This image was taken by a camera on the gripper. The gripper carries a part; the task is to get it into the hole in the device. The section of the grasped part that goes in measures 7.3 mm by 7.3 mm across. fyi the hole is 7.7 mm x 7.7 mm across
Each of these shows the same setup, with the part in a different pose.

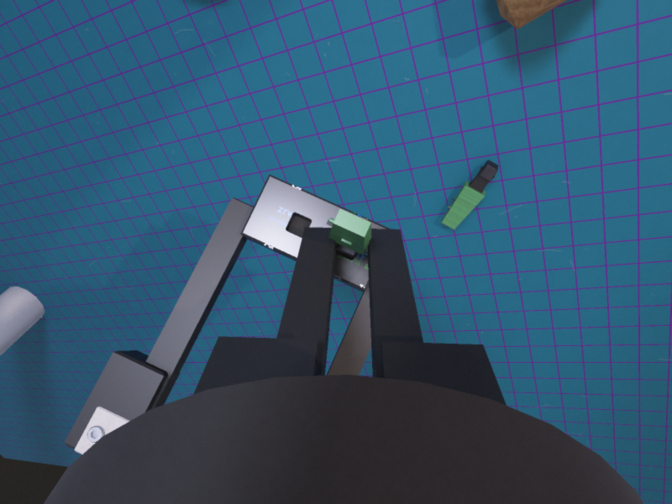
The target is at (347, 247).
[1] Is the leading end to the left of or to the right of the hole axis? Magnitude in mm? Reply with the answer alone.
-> 0 mm

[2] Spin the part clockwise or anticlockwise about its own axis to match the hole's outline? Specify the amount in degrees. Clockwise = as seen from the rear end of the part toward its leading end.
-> 0°

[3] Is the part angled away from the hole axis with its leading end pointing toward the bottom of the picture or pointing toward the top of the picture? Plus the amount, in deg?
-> 0°

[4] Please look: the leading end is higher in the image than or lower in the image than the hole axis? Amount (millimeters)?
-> 0 mm

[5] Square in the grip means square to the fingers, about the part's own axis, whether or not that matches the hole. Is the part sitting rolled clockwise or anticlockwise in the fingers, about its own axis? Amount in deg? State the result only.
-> Clockwise, 23°
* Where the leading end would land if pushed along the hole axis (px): (347, 247)
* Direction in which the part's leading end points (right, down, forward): [0.00, 0.11, 0.99]

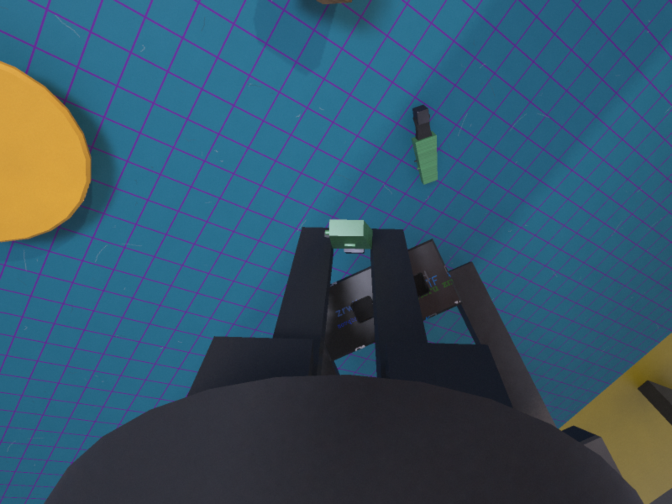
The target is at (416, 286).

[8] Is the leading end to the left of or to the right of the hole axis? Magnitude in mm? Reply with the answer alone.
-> Left, 23 mm

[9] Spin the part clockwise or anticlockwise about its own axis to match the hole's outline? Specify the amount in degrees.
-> Anticlockwise, 26°

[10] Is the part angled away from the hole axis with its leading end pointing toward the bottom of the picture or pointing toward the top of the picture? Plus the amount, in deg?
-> Up, 1°

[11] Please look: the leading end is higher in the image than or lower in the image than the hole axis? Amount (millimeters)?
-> Higher, 16 mm

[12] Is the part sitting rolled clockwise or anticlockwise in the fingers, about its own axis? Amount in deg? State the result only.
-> 0°
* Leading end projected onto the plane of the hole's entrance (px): (355, 244)
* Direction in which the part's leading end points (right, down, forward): [0.09, 0.07, 0.99]

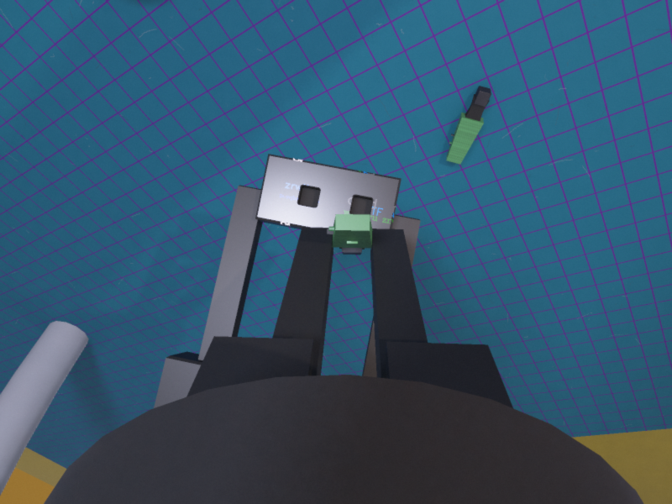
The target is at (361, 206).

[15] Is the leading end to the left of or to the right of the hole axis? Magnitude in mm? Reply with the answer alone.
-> Left, 4 mm

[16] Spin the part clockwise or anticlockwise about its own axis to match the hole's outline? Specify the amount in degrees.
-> Clockwise, 10°

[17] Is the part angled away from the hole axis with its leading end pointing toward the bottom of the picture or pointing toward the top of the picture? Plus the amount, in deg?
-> Down, 5°

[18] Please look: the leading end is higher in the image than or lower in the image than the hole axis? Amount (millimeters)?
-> Lower, 16 mm

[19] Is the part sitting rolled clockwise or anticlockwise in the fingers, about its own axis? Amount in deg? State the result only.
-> 0°
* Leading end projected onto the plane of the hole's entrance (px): (352, 246)
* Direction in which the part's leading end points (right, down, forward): [0.03, 0.11, 0.99]

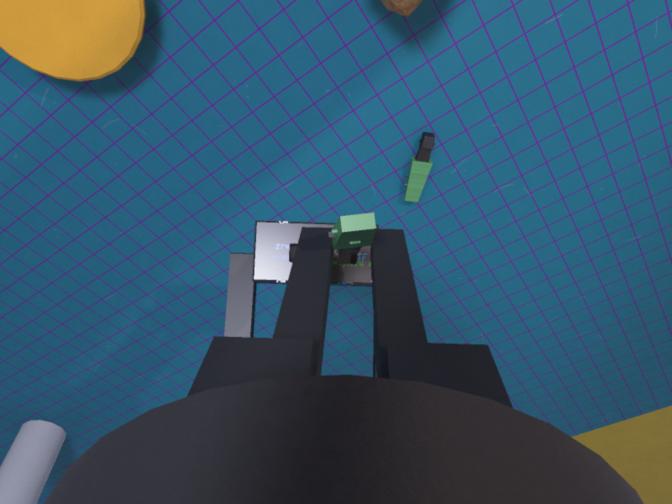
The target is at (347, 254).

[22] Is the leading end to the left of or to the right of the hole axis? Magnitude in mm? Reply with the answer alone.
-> Left, 1 mm

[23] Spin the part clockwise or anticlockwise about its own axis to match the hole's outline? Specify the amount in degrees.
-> Clockwise, 8°

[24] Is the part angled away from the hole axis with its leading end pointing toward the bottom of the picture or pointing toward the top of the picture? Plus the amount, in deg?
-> Up, 1°

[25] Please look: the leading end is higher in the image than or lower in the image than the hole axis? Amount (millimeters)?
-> 0 mm

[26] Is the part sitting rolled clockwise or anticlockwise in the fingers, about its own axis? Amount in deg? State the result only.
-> Anticlockwise, 8°
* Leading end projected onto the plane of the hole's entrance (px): (344, 253)
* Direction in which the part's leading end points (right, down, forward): [-0.03, 0.11, 0.99]

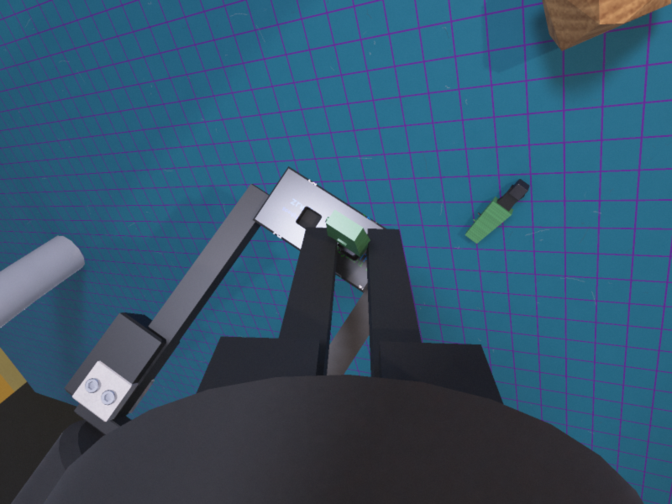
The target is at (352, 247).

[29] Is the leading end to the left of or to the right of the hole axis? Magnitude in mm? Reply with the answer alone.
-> 0 mm

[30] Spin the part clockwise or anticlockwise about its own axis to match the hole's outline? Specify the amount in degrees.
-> 0°

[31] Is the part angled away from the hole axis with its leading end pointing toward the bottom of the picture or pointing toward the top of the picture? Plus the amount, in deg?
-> 0°

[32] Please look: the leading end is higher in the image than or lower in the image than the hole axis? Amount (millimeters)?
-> 0 mm

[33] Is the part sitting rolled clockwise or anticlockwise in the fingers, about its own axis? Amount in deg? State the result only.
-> Clockwise, 32°
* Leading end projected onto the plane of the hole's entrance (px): (352, 247)
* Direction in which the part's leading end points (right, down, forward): [0.07, 0.09, 0.99]

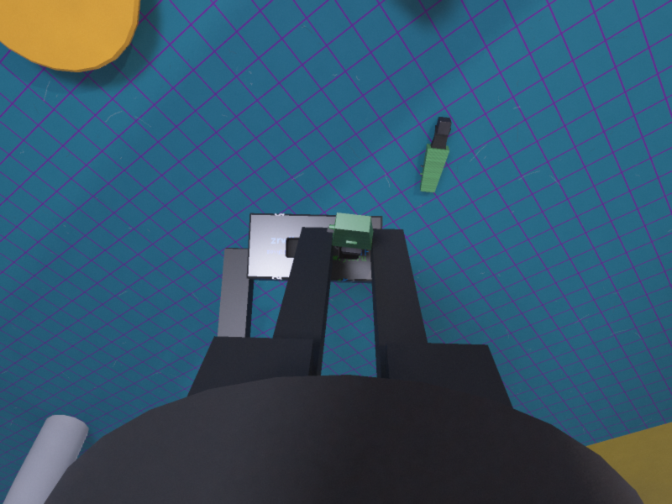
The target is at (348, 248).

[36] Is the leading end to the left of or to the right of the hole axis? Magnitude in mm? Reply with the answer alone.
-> Right, 1 mm

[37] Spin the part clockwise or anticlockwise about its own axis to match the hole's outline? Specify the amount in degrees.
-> Anticlockwise, 5°

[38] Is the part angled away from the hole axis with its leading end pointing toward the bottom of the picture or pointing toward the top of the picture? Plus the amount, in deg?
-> 0°

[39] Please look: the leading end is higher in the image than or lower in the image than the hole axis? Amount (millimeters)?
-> 0 mm

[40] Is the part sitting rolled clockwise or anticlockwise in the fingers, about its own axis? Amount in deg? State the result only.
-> Clockwise, 5°
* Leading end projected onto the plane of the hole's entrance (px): (352, 248)
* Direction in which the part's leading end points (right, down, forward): [0.03, 0.11, 0.99]

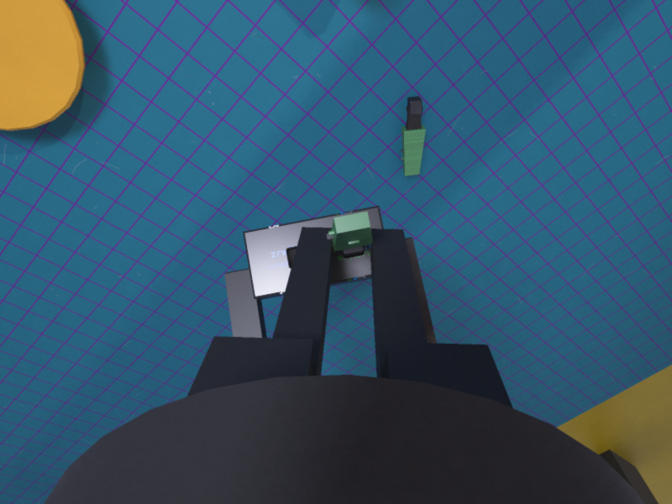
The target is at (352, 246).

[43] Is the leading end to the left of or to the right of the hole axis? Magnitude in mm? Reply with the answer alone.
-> 0 mm

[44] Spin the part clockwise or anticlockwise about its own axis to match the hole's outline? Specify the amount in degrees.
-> 0°

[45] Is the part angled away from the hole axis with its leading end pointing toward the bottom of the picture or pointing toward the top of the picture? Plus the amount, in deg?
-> 0°

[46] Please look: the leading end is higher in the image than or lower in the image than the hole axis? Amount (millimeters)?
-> 0 mm

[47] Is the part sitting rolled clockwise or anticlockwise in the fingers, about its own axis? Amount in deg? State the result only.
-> Anticlockwise, 12°
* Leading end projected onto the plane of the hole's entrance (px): (351, 246)
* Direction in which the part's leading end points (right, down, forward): [0.03, 0.11, 0.99]
